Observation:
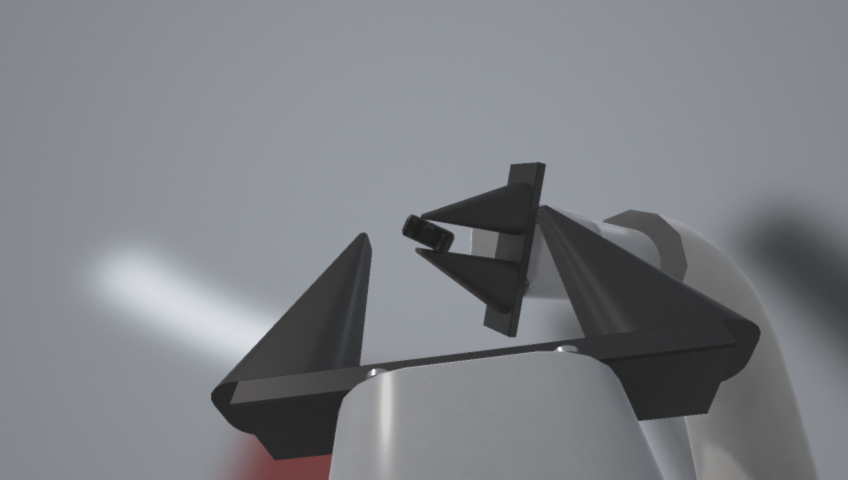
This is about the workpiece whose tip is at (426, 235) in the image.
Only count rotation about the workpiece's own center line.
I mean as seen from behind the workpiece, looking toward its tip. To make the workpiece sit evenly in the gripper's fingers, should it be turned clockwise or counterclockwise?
clockwise

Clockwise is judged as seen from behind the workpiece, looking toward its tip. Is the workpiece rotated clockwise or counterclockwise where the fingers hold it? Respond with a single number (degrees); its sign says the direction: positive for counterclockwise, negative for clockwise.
15

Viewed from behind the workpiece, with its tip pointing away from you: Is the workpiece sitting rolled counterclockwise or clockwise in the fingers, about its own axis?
counterclockwise
